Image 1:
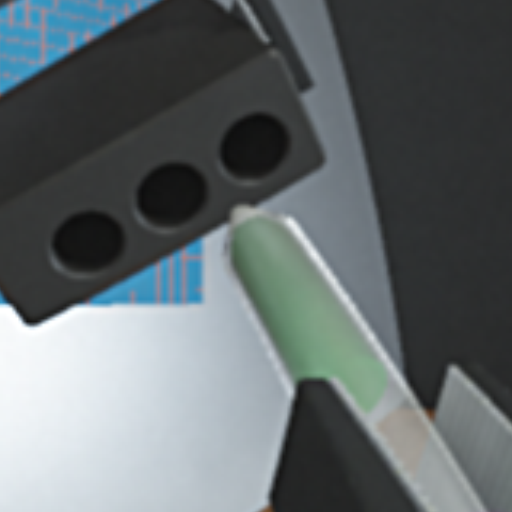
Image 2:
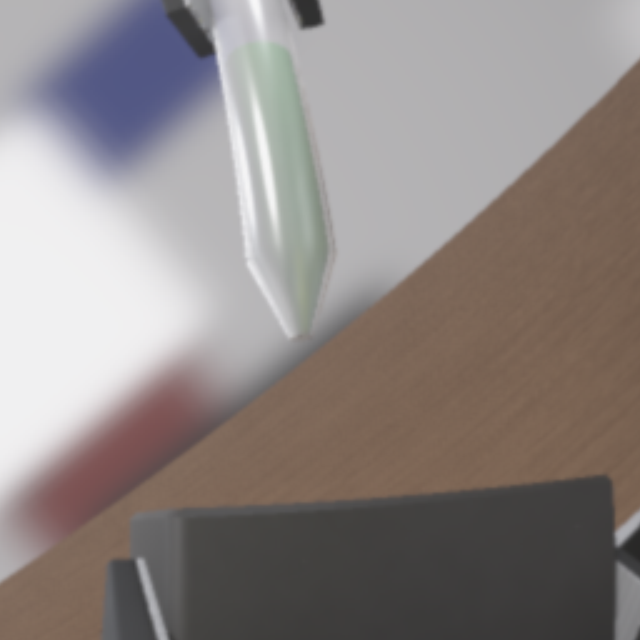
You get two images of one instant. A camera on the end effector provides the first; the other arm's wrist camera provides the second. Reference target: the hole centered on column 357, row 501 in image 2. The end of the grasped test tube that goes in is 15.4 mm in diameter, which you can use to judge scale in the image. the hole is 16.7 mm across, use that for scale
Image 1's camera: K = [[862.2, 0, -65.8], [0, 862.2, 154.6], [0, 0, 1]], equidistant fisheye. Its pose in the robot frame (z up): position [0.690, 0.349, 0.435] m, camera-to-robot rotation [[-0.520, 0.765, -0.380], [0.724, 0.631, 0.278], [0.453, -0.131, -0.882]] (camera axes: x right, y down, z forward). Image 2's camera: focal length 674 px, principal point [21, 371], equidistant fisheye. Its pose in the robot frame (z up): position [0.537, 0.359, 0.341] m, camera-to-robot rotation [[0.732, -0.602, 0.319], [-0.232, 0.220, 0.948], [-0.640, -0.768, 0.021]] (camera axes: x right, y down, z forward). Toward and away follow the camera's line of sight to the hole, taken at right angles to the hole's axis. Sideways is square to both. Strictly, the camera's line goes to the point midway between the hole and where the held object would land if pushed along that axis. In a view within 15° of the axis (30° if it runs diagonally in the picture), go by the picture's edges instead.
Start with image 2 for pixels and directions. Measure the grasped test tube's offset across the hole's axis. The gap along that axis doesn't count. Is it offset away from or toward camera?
Toward

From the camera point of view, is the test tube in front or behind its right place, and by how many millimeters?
In front, 8.9 mm
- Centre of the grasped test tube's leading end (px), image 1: [239, 214]
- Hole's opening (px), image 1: [171, 198]
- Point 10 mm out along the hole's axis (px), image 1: [182, 218]
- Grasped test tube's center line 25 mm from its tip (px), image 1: [281, 282]
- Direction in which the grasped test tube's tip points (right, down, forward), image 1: [0.01, -0.41, 0.91]
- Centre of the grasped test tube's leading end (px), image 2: [301, 338]
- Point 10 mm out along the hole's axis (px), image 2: [354, 441]
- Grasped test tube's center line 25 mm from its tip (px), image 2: [283, 199]
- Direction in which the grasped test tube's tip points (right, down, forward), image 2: [-0.01, 0.97, -0.22]
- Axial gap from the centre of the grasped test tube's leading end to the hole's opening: 0.0266 m
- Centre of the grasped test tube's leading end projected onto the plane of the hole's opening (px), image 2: [313, 503]
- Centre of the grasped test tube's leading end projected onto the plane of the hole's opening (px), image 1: [203, 159]
